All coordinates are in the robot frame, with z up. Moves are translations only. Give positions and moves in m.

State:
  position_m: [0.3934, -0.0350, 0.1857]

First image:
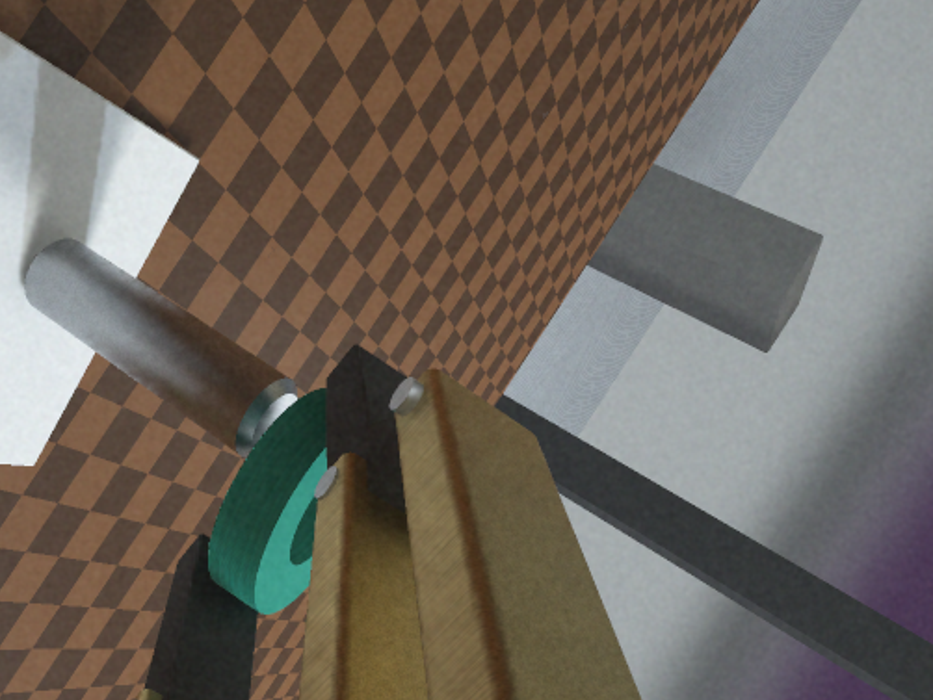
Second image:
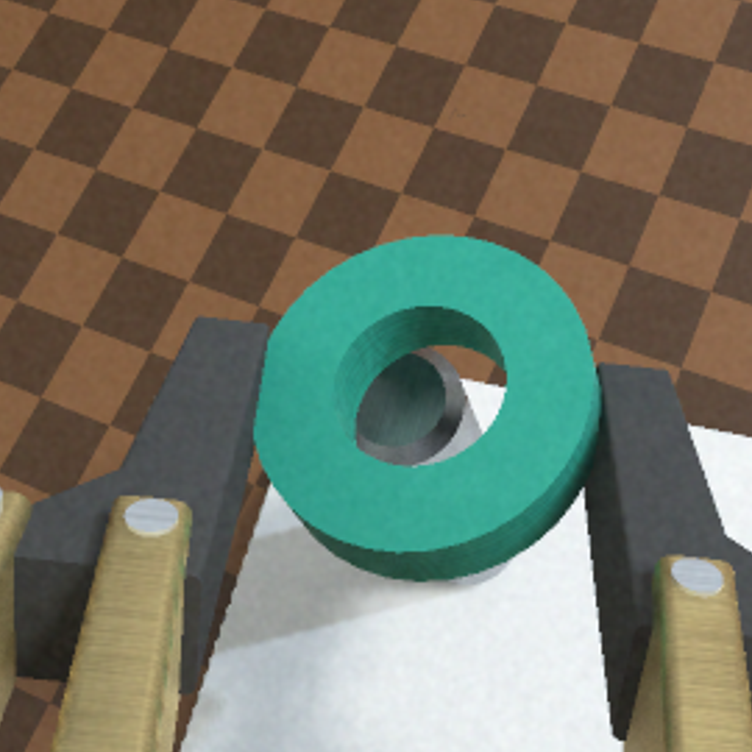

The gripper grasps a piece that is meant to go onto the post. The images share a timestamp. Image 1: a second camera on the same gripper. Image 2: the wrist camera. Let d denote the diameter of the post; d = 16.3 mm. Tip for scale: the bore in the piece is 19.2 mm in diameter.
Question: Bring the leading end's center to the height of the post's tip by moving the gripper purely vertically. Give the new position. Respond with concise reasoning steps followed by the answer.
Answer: Now at [0.3934, -0.0350, 0.1857]
Move by [0.0000, 0.0000, -0.0084]
x: 0.3934 + 0.0000 = 0.3934
y: -0.0350 + 0.0000 = -0.0350
z: 0.1857 - 0.0084 = 0.1773
So: [0.3934, -0.0350, 0.1773]
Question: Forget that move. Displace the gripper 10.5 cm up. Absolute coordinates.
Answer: [0.3934, -0.0350, 0.2907]
